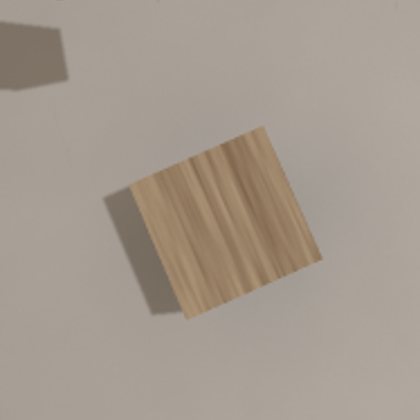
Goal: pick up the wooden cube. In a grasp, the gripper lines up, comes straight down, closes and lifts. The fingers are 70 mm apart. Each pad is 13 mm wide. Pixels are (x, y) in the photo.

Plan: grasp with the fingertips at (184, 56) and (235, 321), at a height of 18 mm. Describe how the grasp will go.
It's held firmly, and lifts cleanly.
